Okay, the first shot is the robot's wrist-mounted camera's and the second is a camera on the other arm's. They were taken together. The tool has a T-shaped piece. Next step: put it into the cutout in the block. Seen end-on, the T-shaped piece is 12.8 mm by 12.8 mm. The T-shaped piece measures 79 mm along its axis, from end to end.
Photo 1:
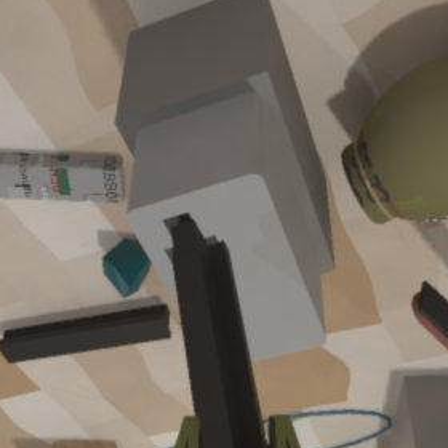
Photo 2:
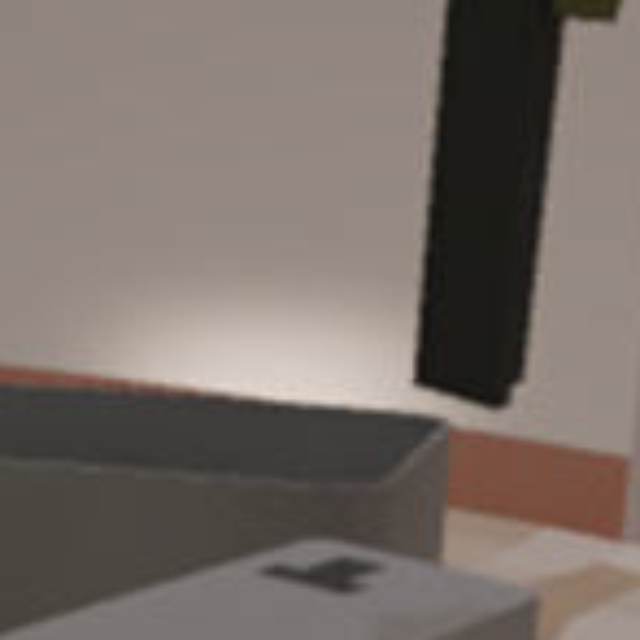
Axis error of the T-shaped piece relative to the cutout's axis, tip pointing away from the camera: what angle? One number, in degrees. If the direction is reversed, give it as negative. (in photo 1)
-4
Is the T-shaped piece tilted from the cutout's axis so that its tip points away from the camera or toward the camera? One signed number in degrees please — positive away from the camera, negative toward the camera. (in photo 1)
-4
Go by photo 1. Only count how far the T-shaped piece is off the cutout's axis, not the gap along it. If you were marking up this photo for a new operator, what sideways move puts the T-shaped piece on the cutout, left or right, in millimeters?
Left, 1.6 mm
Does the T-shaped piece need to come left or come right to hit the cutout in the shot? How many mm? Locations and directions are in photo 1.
Left, 1.6 mm
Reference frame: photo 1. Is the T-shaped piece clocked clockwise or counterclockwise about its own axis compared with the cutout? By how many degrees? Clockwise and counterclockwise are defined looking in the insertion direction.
0°
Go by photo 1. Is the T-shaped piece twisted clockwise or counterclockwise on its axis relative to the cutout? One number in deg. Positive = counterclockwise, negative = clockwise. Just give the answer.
0
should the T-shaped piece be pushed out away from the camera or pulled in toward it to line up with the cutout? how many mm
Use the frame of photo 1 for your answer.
pushed out away from the camera, 19.5 mm
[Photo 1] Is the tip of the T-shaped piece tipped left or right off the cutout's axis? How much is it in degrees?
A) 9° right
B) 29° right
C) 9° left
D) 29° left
C
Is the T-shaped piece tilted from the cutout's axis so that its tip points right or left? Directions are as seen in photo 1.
Left
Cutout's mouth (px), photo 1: x=186, y=237
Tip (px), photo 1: x=192, y=241
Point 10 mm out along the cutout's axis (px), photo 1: x=184, y=263
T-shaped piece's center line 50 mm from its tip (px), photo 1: x=225, y=433
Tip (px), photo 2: x=480, y=387
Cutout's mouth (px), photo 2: x=333, y=572
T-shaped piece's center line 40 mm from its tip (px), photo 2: x=511, y=86
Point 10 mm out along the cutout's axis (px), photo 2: x=337, y=497
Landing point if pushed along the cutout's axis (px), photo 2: x=466, y=562
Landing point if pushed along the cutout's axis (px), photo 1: x=196, y=175
